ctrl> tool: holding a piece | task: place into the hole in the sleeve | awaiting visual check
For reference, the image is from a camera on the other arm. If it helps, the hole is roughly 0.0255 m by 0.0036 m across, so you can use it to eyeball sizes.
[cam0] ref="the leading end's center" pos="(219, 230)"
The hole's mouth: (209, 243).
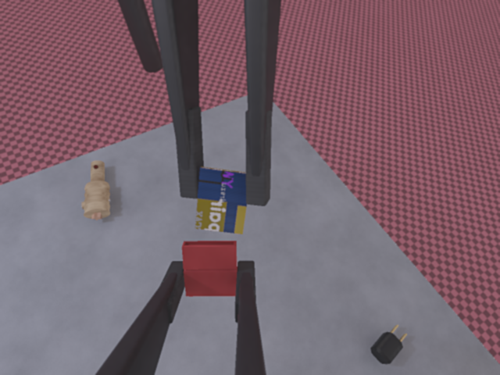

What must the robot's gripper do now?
Tilt the piece's back end 8° left, pivoting on its leading end. Move the piece 5.1 mm left and 3.8 mm farther from the camera. Then push it straight in.
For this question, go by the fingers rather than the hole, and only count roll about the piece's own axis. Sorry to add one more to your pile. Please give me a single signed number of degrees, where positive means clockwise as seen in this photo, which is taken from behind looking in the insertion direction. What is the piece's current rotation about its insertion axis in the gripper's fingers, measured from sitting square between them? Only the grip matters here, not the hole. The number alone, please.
-16
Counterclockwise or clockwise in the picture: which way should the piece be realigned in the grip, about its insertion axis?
clockwise
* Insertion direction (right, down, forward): [0.00, 0.94, 0.35]
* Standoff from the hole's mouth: 8.8 mm
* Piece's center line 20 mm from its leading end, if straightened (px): (217, 193)
